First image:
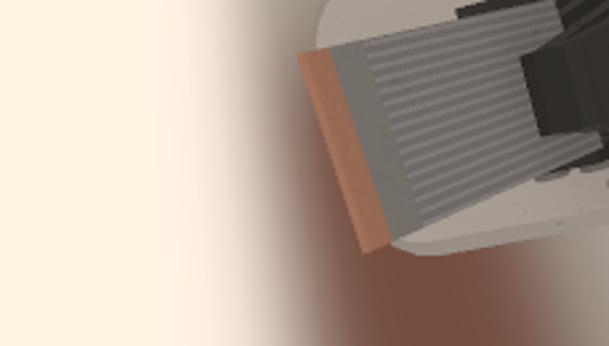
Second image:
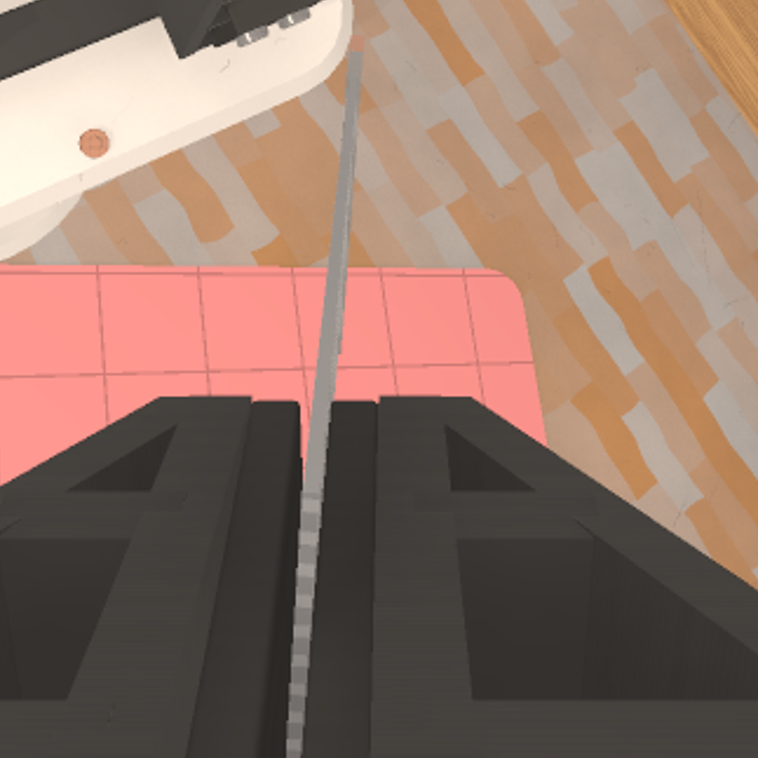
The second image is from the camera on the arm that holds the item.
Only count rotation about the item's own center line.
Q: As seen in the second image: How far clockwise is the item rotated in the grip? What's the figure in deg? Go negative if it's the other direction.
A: 4.6
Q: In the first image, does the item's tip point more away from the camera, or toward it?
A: toward
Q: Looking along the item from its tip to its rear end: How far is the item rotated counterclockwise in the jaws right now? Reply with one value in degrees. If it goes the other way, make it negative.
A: 4.6
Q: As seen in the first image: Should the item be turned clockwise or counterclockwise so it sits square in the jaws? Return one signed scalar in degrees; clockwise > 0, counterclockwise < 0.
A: 4.6
